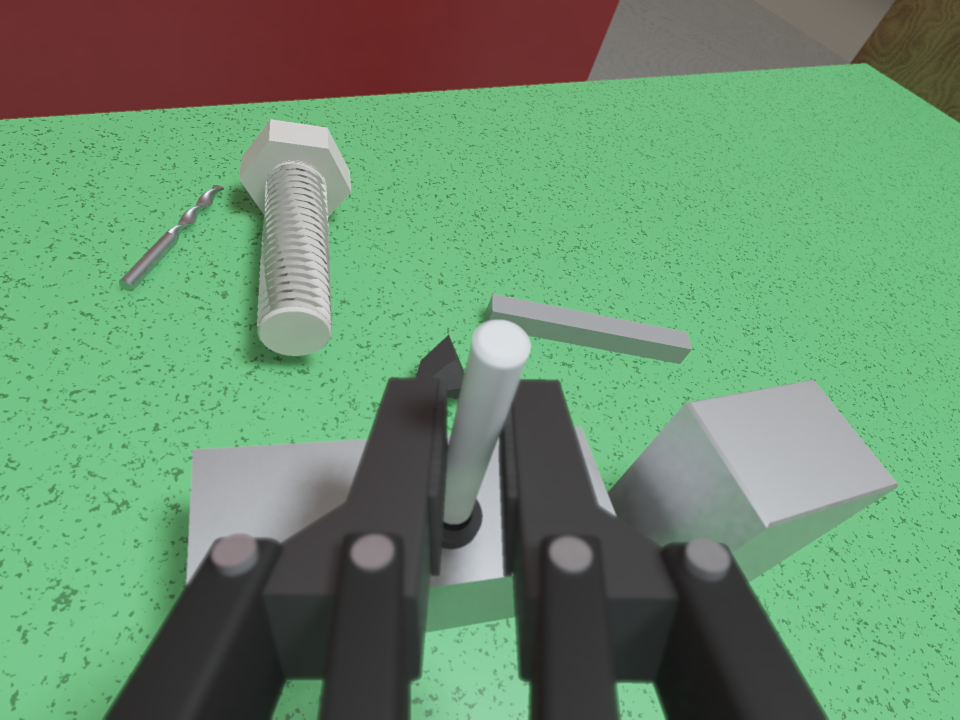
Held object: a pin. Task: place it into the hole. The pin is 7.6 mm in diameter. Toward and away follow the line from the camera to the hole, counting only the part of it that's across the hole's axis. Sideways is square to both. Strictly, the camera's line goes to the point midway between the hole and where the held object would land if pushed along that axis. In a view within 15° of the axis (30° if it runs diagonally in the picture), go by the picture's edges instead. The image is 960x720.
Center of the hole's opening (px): (452, 511)
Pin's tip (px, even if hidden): (453, 507)
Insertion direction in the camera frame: [-0.26, 0.63, 0.73]
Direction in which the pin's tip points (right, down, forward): [-0.14, 0.57, 0.81]
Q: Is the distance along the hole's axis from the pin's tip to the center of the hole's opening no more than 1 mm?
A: Yes
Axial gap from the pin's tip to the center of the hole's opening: 1 mm
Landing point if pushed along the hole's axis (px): (452, 508)
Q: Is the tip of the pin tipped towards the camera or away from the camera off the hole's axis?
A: Away
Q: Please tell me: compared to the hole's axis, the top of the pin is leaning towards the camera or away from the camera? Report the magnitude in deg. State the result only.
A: Towards, 8°
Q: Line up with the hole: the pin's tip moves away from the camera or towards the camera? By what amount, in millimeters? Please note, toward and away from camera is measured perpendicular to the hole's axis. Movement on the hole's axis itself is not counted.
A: Towards, 1 mm
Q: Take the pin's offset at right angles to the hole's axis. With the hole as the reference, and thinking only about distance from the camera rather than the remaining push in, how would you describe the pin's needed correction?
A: Closer to the camera
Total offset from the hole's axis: 1 mm
